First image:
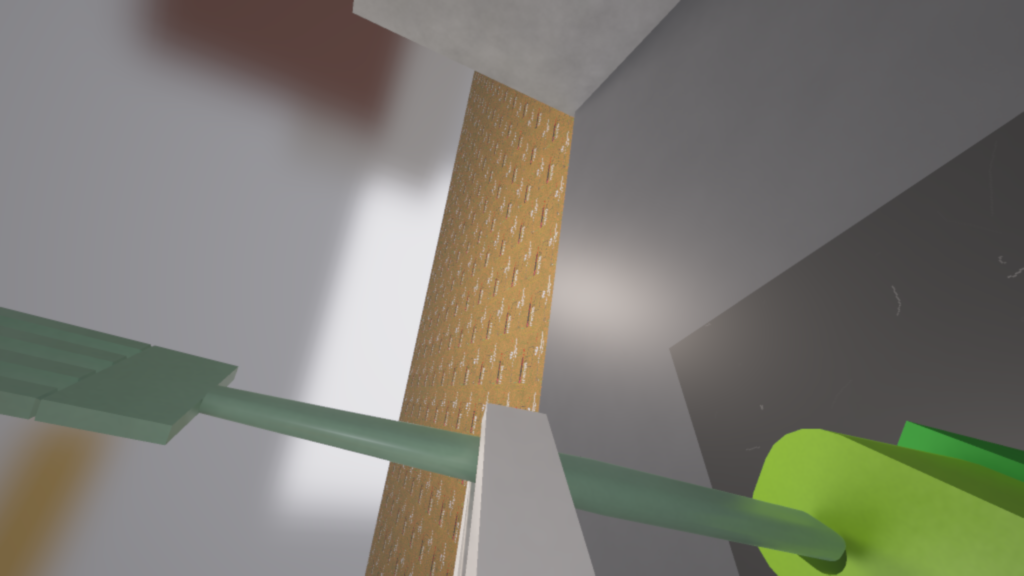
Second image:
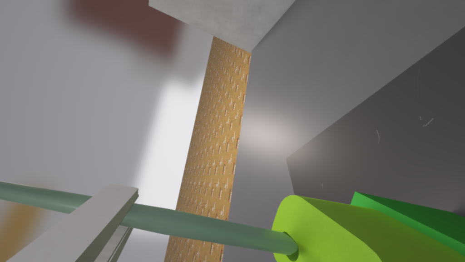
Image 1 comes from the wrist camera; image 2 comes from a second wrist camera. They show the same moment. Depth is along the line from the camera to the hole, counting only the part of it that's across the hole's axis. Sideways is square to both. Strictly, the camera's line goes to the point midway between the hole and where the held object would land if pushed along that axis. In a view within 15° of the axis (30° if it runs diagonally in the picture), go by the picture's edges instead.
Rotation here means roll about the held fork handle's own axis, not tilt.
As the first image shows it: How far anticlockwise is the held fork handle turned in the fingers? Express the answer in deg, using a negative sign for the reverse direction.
15

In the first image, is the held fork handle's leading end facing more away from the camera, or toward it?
Away

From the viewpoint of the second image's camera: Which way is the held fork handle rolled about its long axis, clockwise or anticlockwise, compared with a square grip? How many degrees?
Anticlockwise, 15°
